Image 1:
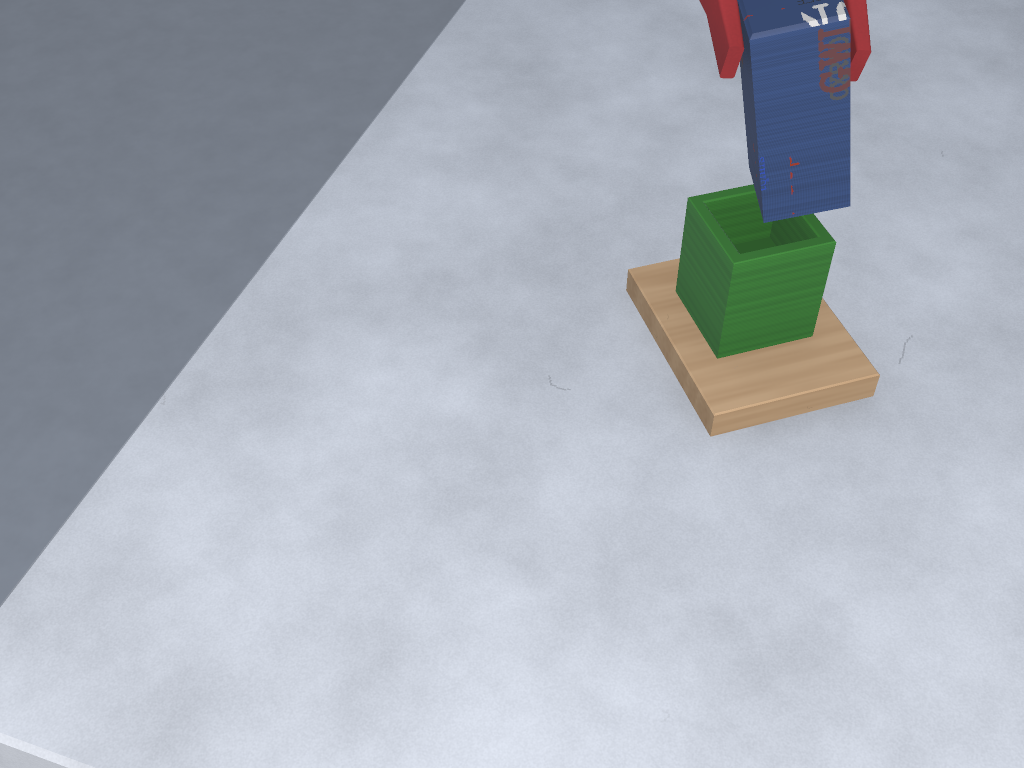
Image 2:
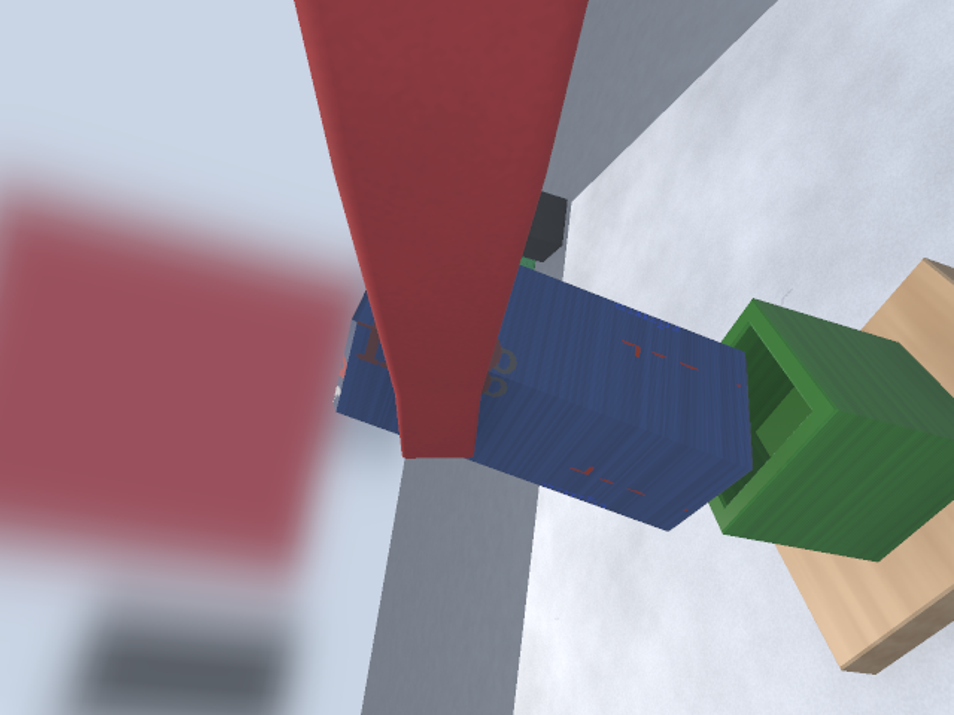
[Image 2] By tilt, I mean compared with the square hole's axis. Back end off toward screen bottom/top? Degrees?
Toward screen top, 7°
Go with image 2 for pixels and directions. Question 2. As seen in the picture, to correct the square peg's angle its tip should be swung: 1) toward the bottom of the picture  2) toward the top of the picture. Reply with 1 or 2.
2
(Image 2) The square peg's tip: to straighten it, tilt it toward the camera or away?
Away, by 11°.
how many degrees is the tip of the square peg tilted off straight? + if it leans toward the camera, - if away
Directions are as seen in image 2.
+11°
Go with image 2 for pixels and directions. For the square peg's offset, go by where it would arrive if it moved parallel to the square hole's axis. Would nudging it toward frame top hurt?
No
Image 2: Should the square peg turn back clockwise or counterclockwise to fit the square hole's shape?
counterclockwise
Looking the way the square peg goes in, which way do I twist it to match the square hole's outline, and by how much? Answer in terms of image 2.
Counterclockwise, 15°
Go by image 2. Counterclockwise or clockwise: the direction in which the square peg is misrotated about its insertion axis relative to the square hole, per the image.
clockwise
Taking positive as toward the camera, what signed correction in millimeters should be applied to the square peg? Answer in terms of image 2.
-8.6 mm
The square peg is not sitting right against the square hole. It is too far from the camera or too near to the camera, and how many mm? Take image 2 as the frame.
Too near to the camera, by 8.6 mm.
